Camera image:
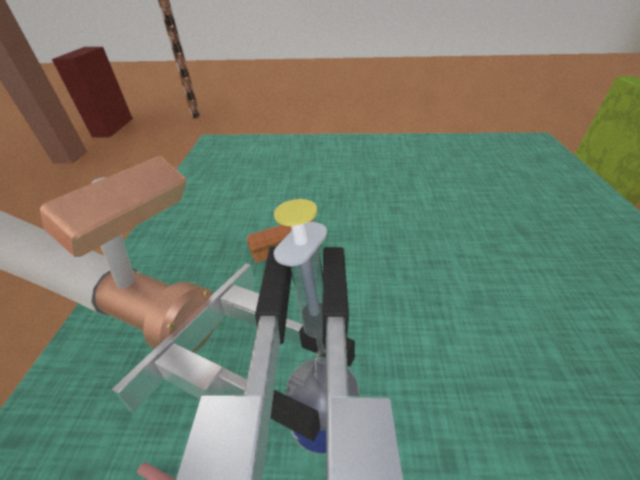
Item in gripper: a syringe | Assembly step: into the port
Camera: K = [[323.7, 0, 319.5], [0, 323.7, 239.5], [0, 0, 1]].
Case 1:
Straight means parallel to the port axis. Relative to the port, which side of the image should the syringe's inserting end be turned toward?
Left
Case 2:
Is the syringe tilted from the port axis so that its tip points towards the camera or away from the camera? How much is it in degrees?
away, 0.2 degrees
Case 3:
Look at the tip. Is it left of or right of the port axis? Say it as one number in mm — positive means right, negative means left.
-1
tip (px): [321, 352]
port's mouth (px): [323, 355]
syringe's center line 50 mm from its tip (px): [310, 290]
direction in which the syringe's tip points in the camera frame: [0.11, 0.79, 0.60]
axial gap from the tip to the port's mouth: 2 mm
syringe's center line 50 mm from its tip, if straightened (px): [322, 289]
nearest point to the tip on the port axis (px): [323, 353]
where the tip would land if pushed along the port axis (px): [321, 353]
